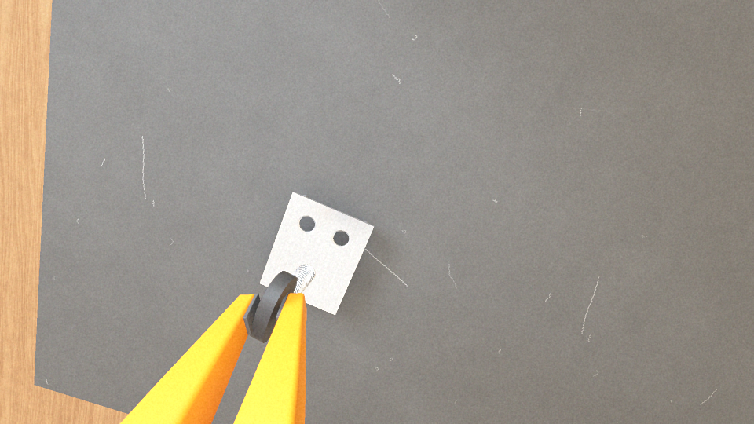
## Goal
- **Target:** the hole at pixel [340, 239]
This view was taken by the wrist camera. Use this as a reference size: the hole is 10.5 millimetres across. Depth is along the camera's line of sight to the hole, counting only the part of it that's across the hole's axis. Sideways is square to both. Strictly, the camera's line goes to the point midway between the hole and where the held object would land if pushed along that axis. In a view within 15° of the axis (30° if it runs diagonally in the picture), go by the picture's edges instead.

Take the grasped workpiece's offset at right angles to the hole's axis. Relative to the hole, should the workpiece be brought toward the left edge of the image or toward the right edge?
It should be brought toward the right edge.

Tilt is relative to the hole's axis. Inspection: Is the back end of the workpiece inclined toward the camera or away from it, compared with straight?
The back end is inclined 4.5° away from the camera.

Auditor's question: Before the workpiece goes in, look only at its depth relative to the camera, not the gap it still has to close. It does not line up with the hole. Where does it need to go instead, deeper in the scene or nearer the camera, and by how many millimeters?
Nearer the camera, 5 mm

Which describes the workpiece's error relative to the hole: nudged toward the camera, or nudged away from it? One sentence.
It's nudged away from the camera.

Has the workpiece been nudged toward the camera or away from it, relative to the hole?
Away from it

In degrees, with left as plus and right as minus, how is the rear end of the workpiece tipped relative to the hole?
+6.3°

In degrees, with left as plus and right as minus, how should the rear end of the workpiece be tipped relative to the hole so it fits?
-6.3°
